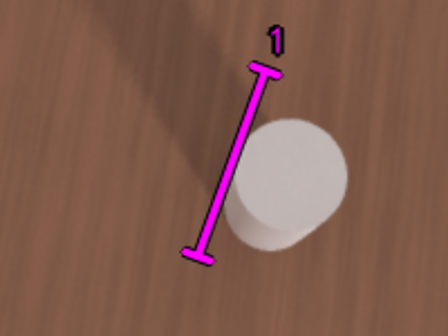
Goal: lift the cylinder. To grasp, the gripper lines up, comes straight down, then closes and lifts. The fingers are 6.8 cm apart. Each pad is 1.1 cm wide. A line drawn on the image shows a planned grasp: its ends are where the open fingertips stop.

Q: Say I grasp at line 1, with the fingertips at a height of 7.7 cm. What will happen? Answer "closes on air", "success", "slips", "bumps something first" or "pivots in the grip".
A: slips
